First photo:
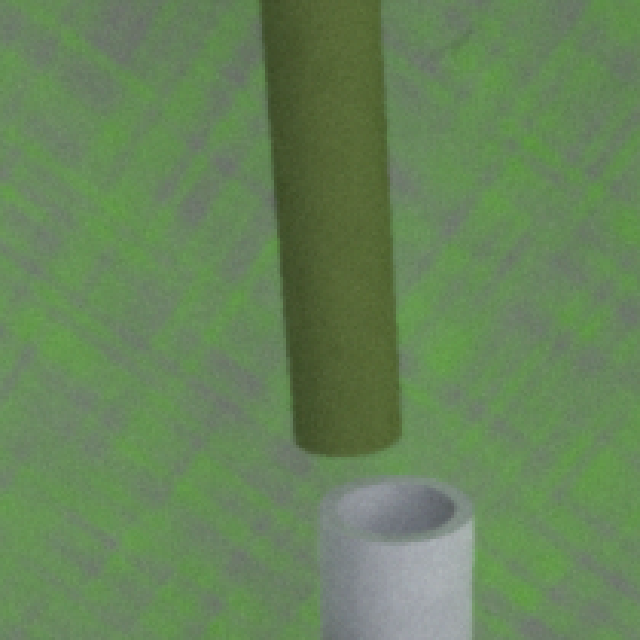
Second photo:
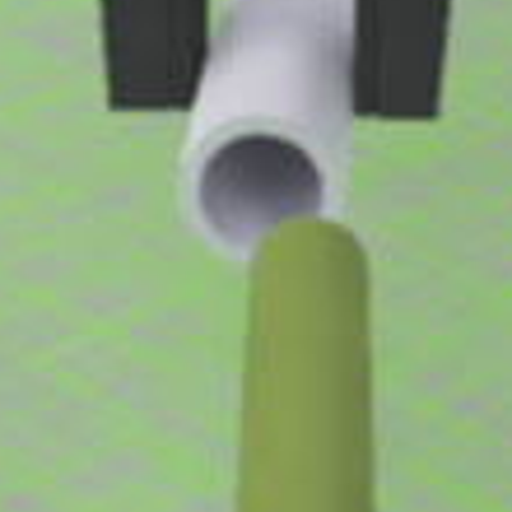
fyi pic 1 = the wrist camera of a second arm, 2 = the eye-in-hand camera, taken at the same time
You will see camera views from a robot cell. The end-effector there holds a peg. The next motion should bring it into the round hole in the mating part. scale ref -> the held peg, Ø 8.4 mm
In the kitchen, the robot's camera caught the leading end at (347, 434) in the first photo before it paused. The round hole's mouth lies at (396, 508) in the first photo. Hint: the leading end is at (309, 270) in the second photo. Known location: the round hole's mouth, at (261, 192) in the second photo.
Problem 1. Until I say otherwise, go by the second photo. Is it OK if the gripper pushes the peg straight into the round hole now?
No. Swing the peg's rear end 3° left, pivoting on its leading end. Shift the peg 4 mm left and 4 mm towards the camera. Then push it straight in.
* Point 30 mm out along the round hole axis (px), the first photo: (396, 120)
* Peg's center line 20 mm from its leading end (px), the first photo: (331, 183)
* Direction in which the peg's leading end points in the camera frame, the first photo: [0.05, 0.91, 0.41]
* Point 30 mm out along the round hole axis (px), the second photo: (227, 381)
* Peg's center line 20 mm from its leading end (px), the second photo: (307, 401)
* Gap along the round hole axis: 4 mm
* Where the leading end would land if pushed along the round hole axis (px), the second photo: (312, 245)
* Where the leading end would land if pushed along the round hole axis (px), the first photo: (348, 485)
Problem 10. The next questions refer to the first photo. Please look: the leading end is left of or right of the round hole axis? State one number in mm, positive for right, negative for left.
-4
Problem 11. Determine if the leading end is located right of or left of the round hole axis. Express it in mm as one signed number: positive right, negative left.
-4
